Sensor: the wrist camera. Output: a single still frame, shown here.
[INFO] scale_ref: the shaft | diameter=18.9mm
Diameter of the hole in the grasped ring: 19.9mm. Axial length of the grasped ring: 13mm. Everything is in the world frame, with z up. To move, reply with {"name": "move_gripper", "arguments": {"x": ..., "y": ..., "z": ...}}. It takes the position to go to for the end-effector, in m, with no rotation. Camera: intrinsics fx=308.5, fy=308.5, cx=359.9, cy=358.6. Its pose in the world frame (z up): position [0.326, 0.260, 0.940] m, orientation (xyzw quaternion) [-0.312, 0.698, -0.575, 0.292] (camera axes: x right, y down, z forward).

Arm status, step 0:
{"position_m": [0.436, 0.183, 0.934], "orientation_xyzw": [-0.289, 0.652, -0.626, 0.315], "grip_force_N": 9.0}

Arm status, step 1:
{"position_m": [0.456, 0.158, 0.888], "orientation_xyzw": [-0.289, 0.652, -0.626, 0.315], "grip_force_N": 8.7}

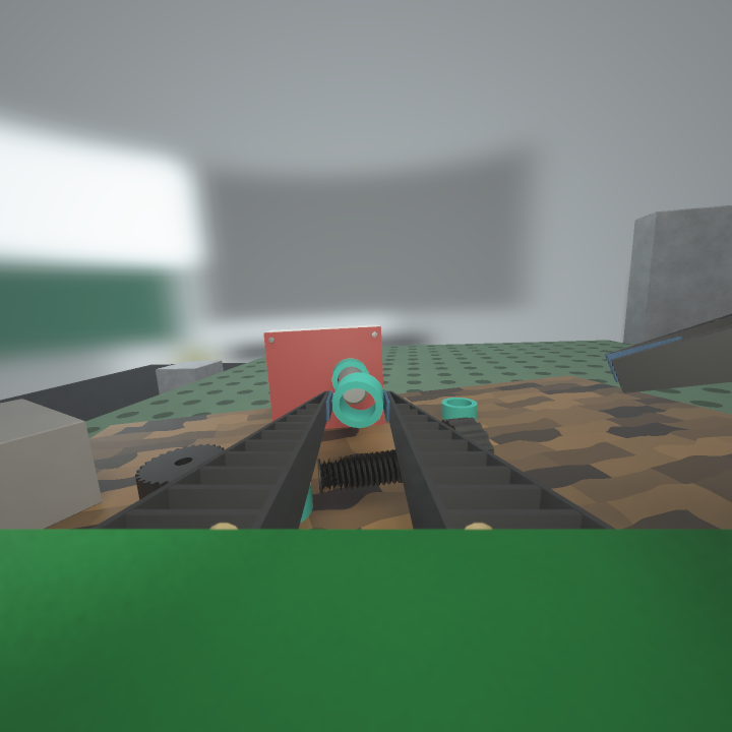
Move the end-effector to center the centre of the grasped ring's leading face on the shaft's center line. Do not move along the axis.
{"name": "move_gripper", "arguments": {"x": 0.458, "y": 0.160, "z": 0.885}}

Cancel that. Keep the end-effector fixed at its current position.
{"name": "move_gripper", "arguments": {"x": 0.456, "y": 0.158, "z": 0.888}}

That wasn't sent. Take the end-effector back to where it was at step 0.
{"name": "move_gripper", "arguments": {"x": 0.436, "y": 0.183, "z": 0.934}}
